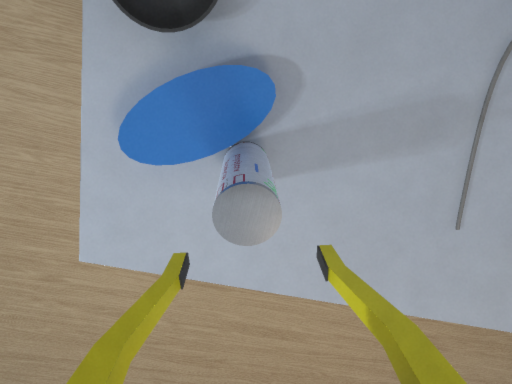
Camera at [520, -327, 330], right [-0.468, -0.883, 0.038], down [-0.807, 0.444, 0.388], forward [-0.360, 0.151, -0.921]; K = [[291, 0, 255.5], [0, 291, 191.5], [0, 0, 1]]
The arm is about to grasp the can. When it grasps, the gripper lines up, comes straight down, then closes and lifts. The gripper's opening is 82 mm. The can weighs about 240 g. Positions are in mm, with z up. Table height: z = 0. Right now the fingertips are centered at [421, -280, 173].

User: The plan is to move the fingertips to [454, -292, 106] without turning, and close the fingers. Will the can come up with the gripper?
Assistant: No
